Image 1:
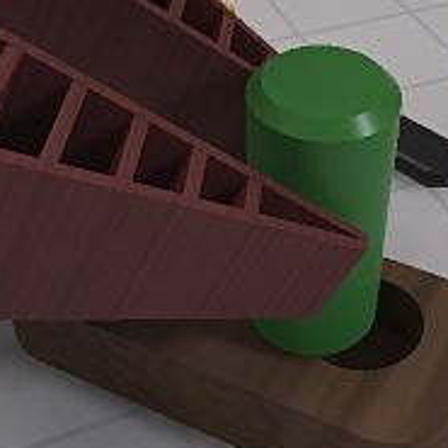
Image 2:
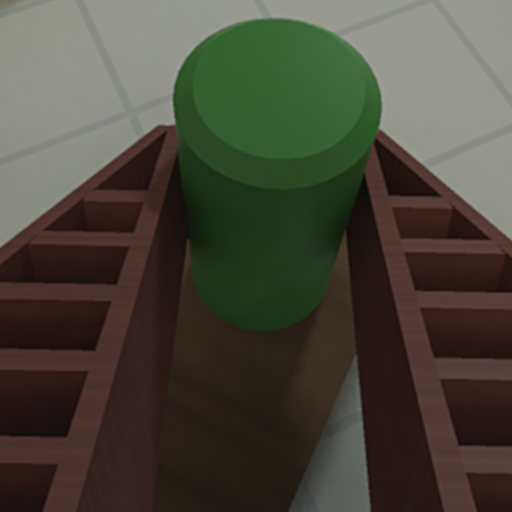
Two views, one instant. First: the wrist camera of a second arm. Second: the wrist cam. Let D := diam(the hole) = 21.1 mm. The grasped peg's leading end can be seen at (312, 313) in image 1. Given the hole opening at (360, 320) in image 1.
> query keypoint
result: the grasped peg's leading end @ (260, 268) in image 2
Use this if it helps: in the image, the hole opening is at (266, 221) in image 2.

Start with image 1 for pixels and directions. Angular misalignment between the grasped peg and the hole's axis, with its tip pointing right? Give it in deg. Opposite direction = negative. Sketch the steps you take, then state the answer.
Tip at (312, 313)
30 mm back along its center line: (319, 174)
If it were straight, that would be at (314, 169)
The difference has a component of 6.1 px right
At about 6.99 px/mm, that's 6.1 / 6.99 = 0.9 mm
Its top leans asin(0.9 / 30) = 2° that way, so its tip points left
=> -2

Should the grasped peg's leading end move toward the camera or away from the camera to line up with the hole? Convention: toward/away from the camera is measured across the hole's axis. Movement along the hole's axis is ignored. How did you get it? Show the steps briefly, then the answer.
Image 1: tip at (312, 313), hole at (360, 320)
Image 2: tip at (260, 268), hole at (266, 221)
Let g be the gap along the axis, d the offset away from image 1's camera, and s the offset to the right in image 1
s ≈ -8.1 mm
In image 1 it looks 0.7 mm out along the axis: 0.68 g + 0.73 d + 0.03 s = 0.7
In image 2 it looks -0.8 mm across the axis (right is positive): -1.0 d + 0.01 s = -0.8
Solving: g = 0.6 mm, d = 0.7 mm
=> toward

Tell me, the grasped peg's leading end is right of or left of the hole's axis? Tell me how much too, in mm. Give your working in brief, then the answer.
Tip at (312, 313), hole at (360, 320)
Gap along the axis ≈ 0.7 mm
Pushed straight in, it lands at (312, 316)
Its miss has a component of 48.7 px left
Scale that way ≈ 6.03 px/mm
Offset = 48.7 / 6.03 = 8.1 mm
=> 8.1 mm left

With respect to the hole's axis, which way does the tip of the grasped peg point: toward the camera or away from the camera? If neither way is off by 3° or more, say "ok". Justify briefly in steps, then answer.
If it were straight, the grasped peg would be seen about 43° from end-on
It's seen about 41° from end-on
Its top leans 43 - 41 = 2° toward the camera, so its tip points away from the camera
=> ok
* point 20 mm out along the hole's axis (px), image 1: (366, 230)
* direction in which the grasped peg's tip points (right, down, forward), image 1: [-0.07, 0.72, 0.69]
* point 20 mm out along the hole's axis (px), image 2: (267, 159)
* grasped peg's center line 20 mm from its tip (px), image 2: (266, 208)
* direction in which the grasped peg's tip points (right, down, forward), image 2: [-0.05, 0.50, 0.86]
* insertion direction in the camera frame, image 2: [-0.01, 0.48, 0.88]
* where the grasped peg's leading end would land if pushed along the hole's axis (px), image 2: (260, 270)
